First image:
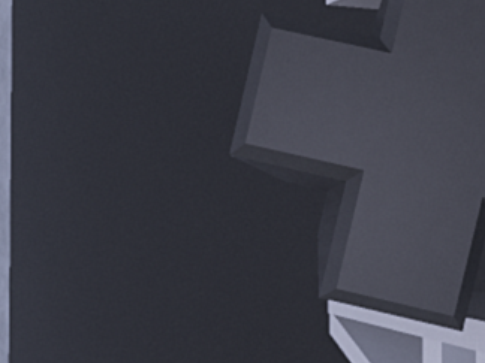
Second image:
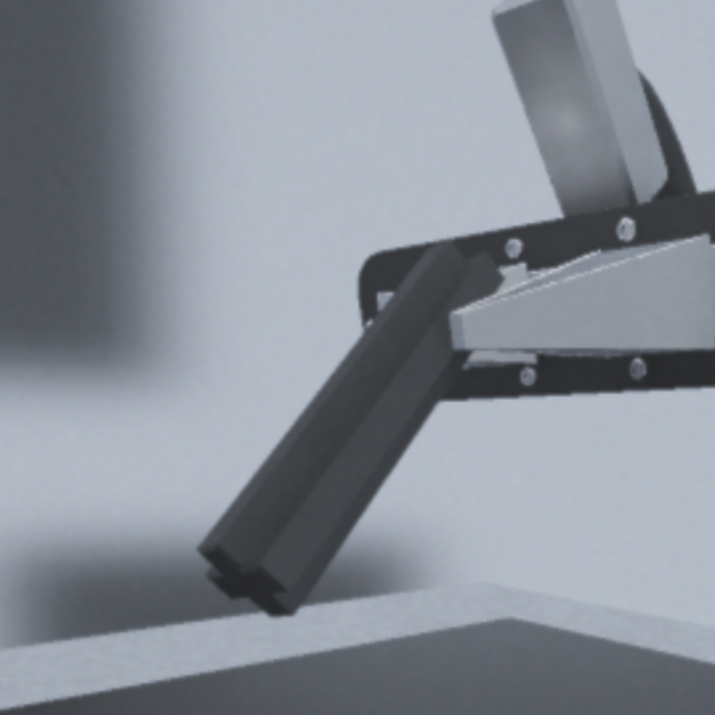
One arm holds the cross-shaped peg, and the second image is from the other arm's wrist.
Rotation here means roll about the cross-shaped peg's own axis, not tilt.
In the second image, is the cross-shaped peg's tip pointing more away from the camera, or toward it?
Toward
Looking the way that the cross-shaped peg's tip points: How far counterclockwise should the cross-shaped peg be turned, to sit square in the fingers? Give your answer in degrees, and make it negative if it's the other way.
+13
